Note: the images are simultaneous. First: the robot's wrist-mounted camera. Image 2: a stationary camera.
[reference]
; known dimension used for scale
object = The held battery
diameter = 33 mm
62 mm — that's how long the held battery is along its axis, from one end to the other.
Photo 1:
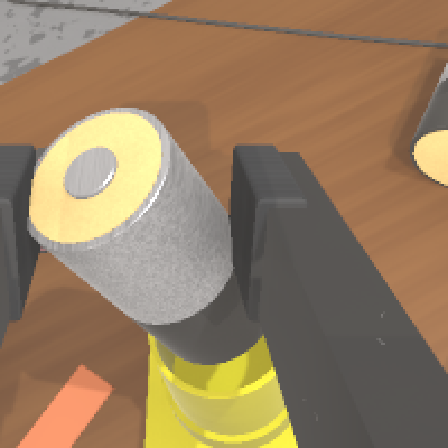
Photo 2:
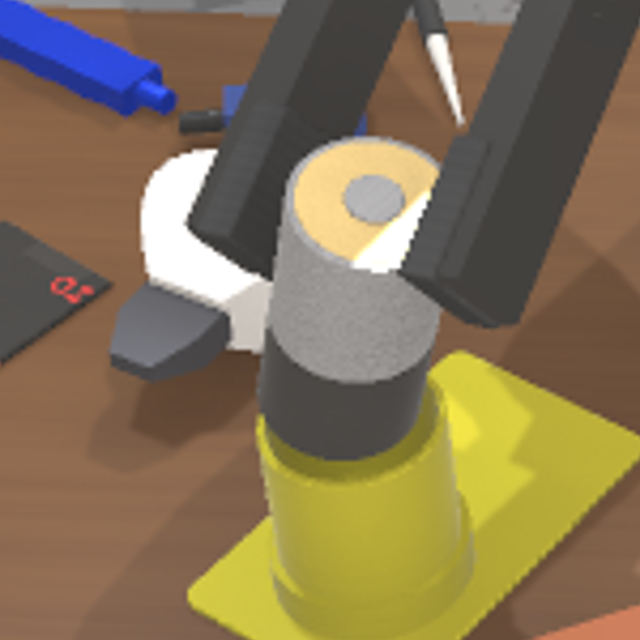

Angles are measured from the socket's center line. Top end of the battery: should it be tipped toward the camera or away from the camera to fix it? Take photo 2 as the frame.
away
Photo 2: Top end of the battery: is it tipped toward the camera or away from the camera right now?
toward
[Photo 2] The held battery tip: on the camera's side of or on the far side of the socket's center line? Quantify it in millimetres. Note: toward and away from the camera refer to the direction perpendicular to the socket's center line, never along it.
camera's side, 2 mm
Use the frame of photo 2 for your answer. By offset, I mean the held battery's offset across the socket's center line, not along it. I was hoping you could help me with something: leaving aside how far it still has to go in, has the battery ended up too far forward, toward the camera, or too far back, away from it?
forward
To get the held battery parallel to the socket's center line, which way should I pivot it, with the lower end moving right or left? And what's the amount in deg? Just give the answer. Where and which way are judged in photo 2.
right, 11.1°
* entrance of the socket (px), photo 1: (218, 326)
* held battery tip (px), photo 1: (214, 303)
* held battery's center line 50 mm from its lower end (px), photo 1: (120, 204)
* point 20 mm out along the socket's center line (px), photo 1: (209, 292)
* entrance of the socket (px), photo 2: (352, 418)
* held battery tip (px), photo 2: (339, 394)
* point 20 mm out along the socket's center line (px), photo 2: (341, 346)
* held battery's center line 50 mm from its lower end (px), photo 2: (367, 238)
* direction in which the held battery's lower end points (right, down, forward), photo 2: [-0.24, 0.70, 0.67]
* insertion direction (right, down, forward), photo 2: [0.00, 0.81, 0.58]
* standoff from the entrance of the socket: 9 mm
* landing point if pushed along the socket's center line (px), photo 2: (344, 426)
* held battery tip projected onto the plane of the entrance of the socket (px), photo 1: (218, 317)
